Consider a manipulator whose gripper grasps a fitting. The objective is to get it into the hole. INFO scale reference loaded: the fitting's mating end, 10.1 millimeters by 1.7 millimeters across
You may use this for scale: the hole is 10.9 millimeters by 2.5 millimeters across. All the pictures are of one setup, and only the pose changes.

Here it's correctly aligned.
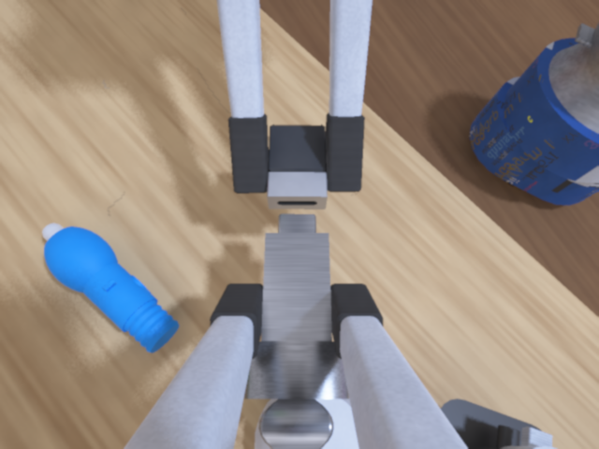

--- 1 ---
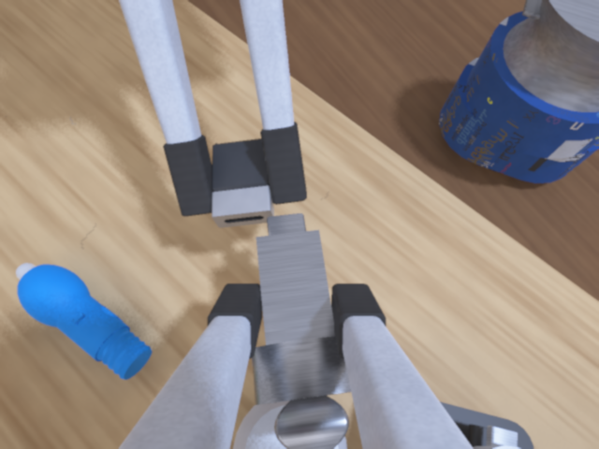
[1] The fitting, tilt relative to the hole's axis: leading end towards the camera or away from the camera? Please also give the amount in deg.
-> Away, 0.5 deg
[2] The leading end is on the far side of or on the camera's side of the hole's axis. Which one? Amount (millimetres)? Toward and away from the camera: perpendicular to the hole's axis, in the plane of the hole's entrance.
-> Camera's side, 2.5 mm
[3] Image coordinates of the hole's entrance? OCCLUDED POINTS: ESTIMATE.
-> (244, 219)

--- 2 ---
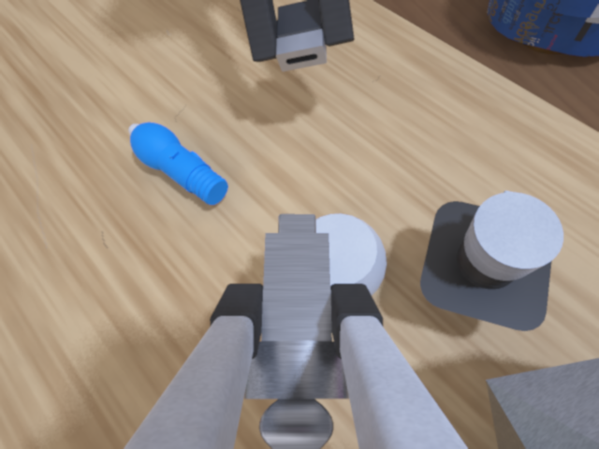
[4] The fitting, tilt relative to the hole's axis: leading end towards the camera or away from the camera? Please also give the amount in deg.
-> Towards, 0.4 deg
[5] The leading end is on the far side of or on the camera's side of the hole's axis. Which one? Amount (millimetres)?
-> Camera's side, 3.5 mm
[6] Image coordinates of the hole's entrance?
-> (301, 59)

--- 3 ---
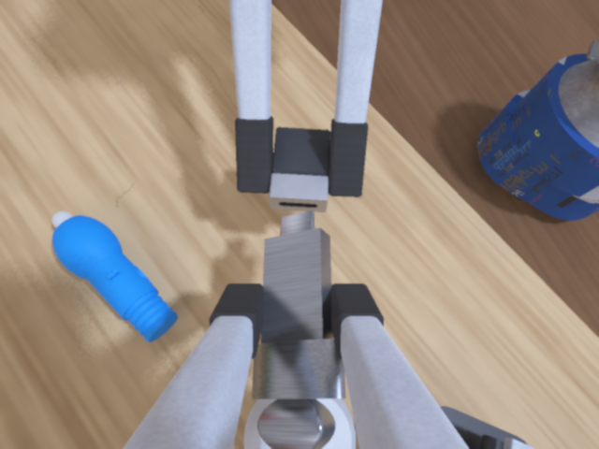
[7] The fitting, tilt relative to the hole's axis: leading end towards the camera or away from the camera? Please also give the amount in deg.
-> Away, 0.4 deg
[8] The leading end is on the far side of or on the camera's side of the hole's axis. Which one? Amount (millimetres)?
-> Camera's side, 2.4 mm
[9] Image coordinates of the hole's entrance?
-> (298, 205)

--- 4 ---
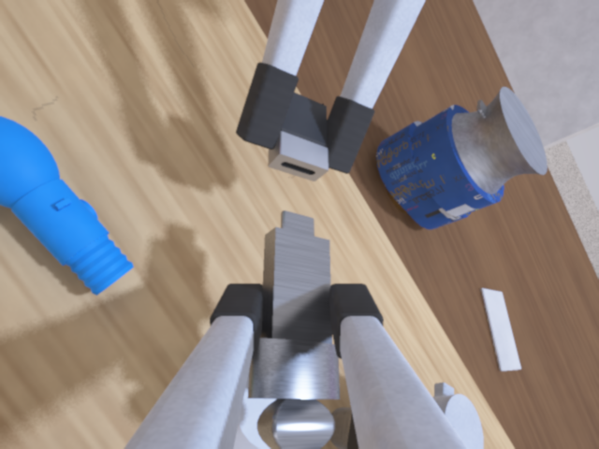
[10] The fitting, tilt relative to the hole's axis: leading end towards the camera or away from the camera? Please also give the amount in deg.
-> Away, 0.2 deg
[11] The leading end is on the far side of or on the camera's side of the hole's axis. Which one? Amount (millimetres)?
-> Far side, 0.2 mm
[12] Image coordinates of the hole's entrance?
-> (298, 168)

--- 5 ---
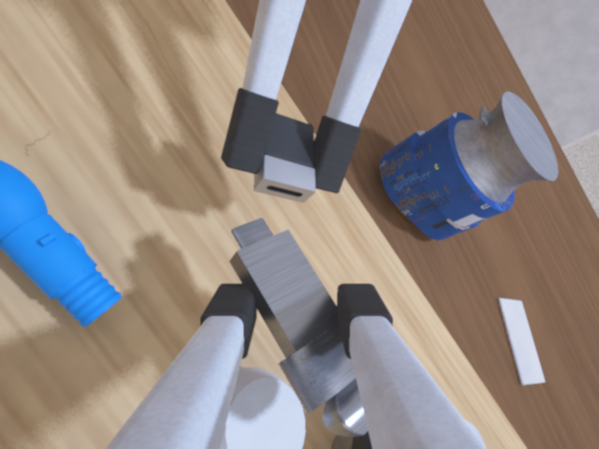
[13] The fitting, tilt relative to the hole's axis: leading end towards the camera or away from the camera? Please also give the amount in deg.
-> Towards, 7.0 deg
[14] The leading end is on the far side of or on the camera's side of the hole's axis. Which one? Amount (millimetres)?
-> Camera's side, 3.2 mm
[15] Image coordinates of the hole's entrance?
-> (284, 191)

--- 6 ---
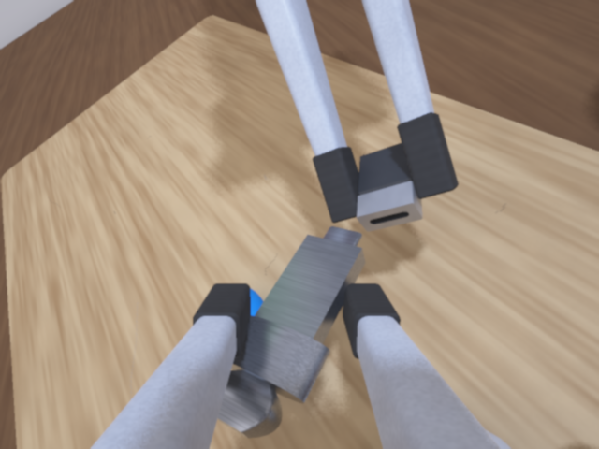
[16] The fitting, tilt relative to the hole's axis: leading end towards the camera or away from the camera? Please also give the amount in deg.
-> Away, 4.1 deg
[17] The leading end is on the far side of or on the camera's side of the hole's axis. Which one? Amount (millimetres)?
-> Far side, 3.7 mm
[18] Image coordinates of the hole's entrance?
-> (389, 218)

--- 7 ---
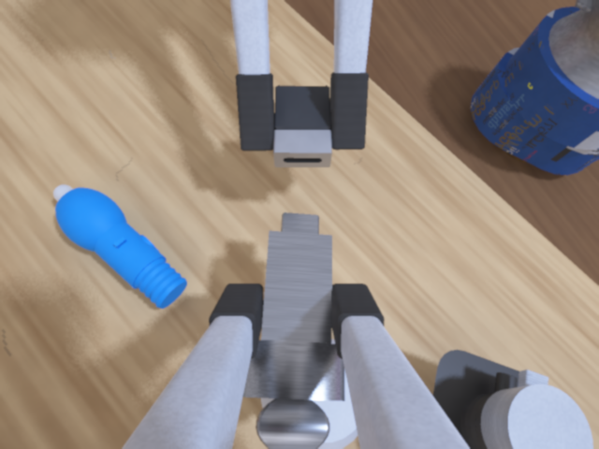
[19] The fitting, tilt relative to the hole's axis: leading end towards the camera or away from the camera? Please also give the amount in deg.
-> Away, 0.1 deg
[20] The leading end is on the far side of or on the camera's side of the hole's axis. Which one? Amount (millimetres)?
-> Far side, 1.3 mm
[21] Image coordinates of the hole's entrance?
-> (302, 160)
